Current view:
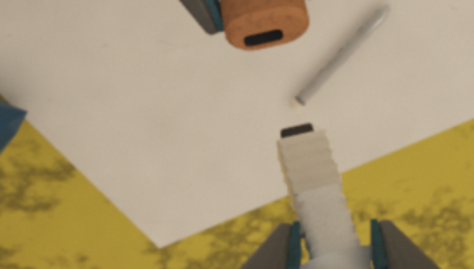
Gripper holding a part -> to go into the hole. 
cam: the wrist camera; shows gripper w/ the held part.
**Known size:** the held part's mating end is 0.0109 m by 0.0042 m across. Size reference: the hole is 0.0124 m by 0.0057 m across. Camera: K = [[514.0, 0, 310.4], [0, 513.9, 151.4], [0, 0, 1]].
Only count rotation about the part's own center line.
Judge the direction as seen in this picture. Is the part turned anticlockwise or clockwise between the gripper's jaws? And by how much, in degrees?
Clockwise, 5.8°
